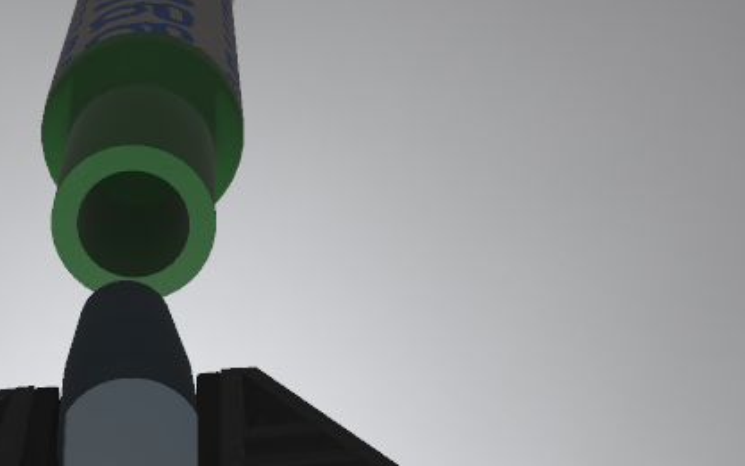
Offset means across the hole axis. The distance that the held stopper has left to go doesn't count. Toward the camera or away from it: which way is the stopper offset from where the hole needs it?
Away
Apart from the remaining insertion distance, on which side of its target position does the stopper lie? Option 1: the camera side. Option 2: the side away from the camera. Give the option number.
2
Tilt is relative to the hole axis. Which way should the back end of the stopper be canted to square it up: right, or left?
It should be canted left.
